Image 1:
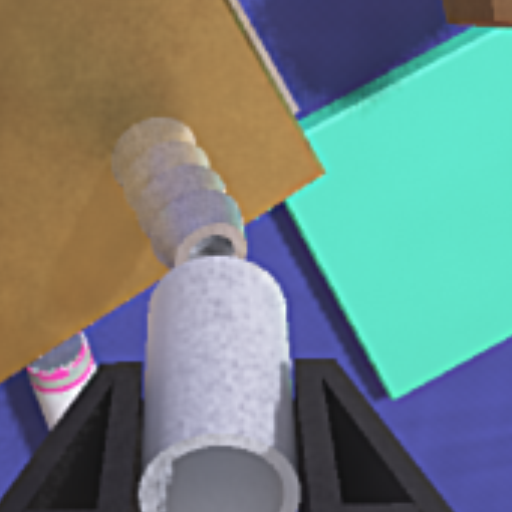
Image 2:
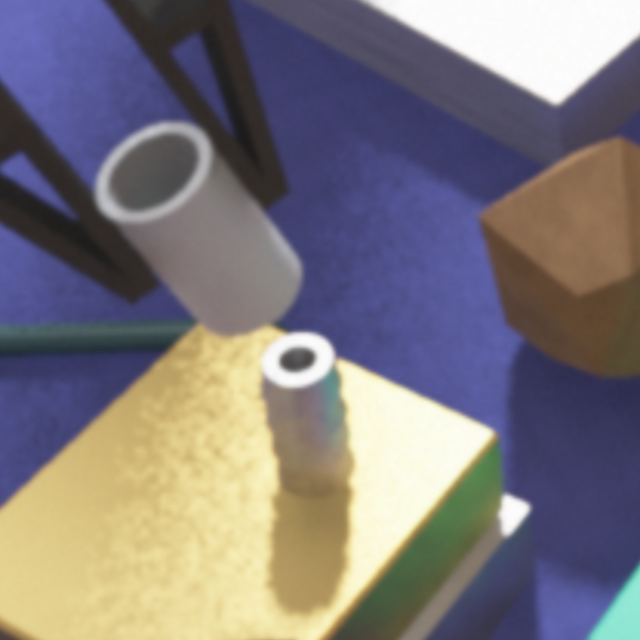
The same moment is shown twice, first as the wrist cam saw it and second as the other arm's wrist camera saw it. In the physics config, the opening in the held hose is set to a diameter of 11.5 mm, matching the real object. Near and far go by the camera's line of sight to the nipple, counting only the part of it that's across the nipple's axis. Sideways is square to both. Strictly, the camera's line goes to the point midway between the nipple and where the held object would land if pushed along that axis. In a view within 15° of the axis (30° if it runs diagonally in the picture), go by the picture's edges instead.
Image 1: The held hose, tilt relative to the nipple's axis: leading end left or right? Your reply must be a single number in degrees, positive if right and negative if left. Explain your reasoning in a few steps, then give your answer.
Leading end at [217, 310]
20 mm back along its center line: [219, 449]
If it were straight, that would be at [289, 441]
The difference has a component of 65.3 px left
At about 10.98 px/mm, that's 65.3 / 10.98 = 5.9 mm
Its tail end leans asin(5.9 / 20) = 17° that way, so its leading end points right
=> 17
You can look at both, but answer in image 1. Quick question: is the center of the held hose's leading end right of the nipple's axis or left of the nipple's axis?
left
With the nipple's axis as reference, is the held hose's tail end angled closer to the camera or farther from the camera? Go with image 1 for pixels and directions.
closer
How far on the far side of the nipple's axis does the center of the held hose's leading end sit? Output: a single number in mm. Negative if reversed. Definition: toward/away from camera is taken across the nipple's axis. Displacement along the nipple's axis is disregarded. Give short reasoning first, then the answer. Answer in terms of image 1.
Image 1: leading end at [217, 310], nipple at [211, 255]
Image 2: leading end at [249, 290], nipple at [297, 359]
Let g be the gap along the axis, d the offset away from image 1's camera, and s the offset to the right in image 1
s ≈ -2.3 mm
In image 1 it looks 5.1 mm out along the axis: 0.65 g + 0.76 d + 0.01 s = 5.1
In image 2 it looks 9.6 mm out along the axis: 0.69 g - 0.55 d + 0.48 s = 9.6
Solving: g = 12.4 mm, d = -3.9 mm
=> -3.9
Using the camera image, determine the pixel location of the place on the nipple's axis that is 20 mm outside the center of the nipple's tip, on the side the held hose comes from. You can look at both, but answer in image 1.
[276, 369]
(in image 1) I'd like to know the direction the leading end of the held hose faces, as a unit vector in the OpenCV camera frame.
[-0.02, -0.43, 0.90]
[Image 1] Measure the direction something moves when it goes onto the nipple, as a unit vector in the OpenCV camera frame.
[-0.35, -0.41, 0.84]
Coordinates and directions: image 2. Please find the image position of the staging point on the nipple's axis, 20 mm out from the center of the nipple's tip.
[278, 249]
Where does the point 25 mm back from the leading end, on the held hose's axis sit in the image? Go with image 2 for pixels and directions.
[155, 174]
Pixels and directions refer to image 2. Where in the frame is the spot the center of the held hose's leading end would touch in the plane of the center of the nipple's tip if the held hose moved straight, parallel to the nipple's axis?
[262, 357]
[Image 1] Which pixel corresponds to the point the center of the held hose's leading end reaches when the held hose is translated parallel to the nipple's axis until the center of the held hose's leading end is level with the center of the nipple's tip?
[179, 242]
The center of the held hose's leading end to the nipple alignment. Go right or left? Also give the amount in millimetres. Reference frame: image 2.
right, 4.4 mm
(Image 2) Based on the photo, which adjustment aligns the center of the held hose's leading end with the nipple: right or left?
right
